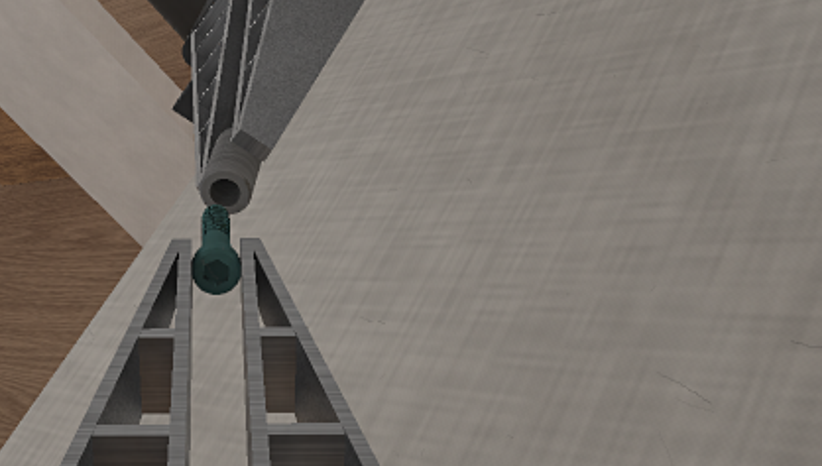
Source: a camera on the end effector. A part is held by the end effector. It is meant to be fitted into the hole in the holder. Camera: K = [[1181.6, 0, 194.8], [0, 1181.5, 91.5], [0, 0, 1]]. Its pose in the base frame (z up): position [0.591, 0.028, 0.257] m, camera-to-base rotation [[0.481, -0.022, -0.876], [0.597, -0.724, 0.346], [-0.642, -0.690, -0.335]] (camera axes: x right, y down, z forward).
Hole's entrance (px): (225, 192)
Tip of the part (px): (215, 217)
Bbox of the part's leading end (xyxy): [201, 203, 229, 230]
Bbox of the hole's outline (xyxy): [209, 178, 240, 206]
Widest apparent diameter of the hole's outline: 31 px
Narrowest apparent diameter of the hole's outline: 27 px
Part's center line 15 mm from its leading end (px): (216, 252)
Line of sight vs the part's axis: 18°
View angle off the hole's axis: 29°
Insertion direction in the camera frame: [0.18, -0.39, 0.91]
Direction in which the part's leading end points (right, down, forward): [0.01, -0.20, 0.98]
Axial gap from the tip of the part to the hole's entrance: 5.8 mm
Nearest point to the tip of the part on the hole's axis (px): (218, 211)
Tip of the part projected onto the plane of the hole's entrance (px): (222, 198)
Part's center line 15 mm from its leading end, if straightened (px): (197, 271)
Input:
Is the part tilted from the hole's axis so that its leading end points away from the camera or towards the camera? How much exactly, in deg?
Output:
14° away
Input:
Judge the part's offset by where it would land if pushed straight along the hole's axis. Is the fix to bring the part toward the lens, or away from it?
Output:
Toward the lens, 1.0 mm.
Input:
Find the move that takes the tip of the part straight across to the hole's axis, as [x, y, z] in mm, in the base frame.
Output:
[0.6, 0.7, 0.5]
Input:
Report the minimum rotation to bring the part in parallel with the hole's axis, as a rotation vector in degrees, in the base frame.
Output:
[4, 1, -14]
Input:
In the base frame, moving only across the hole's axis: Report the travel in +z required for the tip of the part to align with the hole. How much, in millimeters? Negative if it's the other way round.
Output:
0.5
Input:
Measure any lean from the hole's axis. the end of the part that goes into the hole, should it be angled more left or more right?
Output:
right
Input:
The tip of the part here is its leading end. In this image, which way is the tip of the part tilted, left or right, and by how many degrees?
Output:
Left, 6 degrees
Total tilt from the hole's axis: 15°
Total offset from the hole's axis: 1.0 mm
